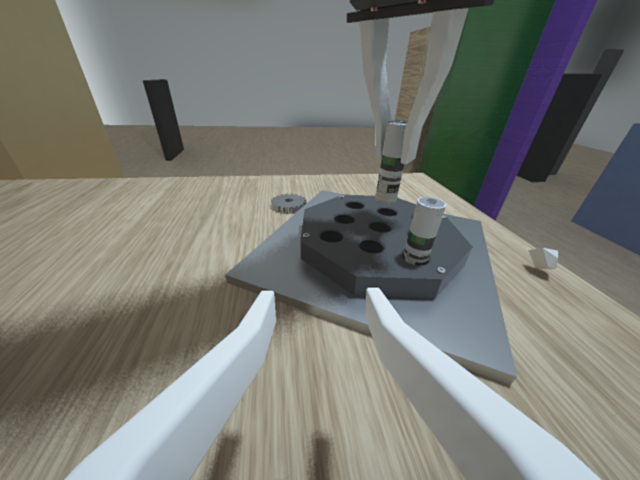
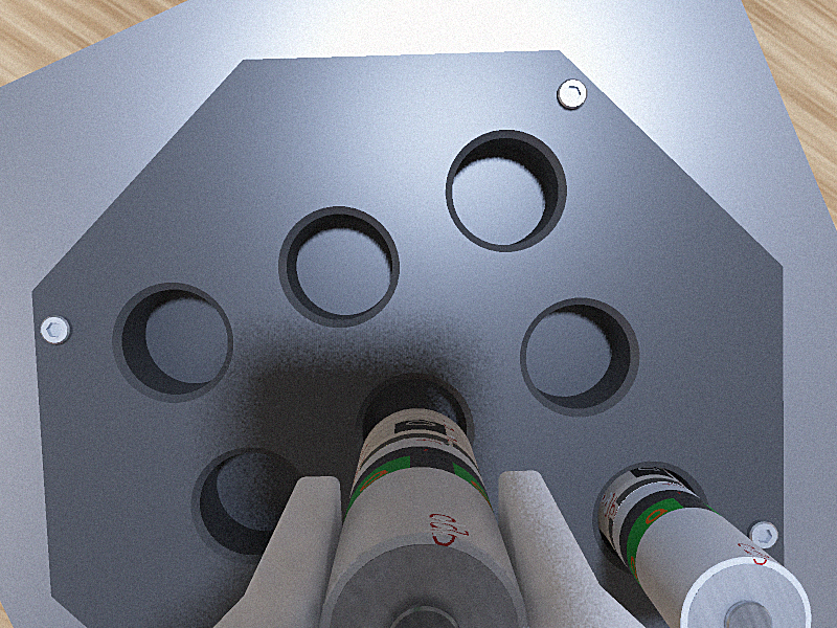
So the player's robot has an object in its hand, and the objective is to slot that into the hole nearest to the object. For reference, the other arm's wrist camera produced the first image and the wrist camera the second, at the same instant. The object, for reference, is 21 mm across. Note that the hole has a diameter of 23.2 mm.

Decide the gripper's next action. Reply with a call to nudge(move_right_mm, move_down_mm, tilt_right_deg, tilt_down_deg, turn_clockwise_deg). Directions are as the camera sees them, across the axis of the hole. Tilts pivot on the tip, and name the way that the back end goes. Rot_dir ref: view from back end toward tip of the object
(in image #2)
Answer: nudge(-0.2, 0.3, 0, 0, 0)
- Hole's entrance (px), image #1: (380, 226)
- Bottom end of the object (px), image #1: (385, 199)
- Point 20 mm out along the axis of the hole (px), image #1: (383, 208)
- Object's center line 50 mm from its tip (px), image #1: (395, 147)
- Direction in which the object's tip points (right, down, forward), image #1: [-0.04, 0.84, 0.54]
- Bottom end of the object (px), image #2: (416, 464)
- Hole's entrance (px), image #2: (414, 432)
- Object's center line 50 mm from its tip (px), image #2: (421, 564)
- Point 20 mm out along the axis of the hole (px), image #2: (415, 453)
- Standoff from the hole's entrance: 30.1 mm
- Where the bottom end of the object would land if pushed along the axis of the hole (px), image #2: (415, 430)
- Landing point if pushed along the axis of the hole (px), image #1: (380, 226)
